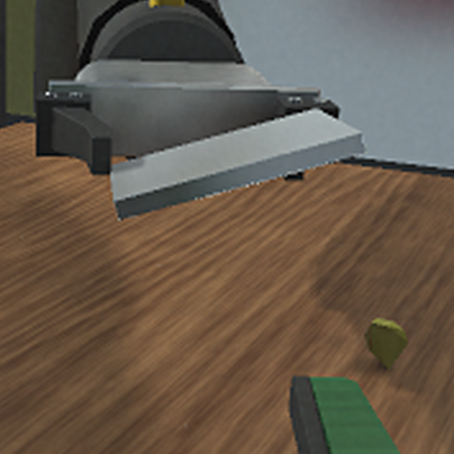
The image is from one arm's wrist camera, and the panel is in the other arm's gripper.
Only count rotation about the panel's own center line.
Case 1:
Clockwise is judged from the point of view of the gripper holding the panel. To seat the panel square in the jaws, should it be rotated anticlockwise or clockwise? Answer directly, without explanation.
Anticlockwise

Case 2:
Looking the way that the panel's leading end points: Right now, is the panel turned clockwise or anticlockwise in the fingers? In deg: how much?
Clockwise, 17°

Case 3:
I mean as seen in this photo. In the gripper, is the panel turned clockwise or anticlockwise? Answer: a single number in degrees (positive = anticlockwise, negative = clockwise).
17

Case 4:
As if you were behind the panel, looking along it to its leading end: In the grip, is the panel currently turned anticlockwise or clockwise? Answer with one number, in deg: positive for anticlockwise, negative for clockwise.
-17
